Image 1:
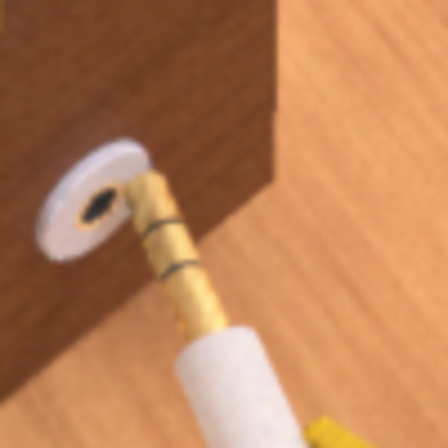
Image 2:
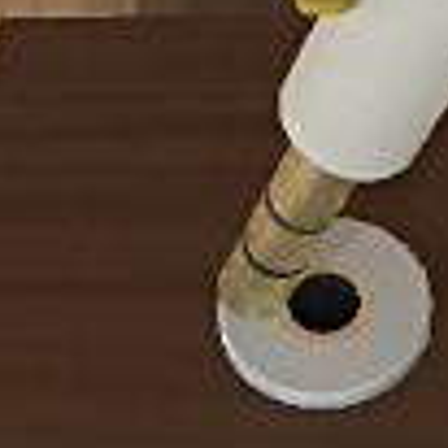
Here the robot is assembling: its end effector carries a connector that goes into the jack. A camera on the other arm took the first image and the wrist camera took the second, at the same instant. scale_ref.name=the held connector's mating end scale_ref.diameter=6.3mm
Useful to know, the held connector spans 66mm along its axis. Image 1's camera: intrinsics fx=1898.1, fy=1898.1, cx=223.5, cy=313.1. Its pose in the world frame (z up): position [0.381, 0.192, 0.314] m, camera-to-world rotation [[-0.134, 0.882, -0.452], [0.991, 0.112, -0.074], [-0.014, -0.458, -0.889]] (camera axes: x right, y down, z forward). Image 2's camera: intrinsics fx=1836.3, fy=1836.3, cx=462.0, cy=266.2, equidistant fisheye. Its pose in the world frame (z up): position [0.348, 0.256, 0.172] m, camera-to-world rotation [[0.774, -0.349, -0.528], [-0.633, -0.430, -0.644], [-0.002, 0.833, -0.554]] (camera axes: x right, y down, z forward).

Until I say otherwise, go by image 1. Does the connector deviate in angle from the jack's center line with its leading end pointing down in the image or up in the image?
Up
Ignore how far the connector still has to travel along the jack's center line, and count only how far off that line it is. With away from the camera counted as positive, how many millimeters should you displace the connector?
-2.6 mm
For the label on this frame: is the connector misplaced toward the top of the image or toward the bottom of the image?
Top
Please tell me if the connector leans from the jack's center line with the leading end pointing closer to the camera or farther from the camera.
Farther
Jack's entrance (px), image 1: [98, 206]
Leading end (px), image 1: [140, 181]
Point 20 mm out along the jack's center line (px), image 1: [193, 295]
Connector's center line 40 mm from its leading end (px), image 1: [243, 413]
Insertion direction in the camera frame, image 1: [-0.68, -0.65, 0.34]
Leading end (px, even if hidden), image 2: [248, 294]
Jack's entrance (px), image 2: [324, 303]
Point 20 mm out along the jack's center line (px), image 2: [309, 175]
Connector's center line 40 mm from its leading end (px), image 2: [393, 44]
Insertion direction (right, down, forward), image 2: [0.00, 0.55, 0.83]
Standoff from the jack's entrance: 1.0 mm
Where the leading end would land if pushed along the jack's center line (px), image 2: [249, 300]
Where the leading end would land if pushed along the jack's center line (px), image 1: [135, 177]
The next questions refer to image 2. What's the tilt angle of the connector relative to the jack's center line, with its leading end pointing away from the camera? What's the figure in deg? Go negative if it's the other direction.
6
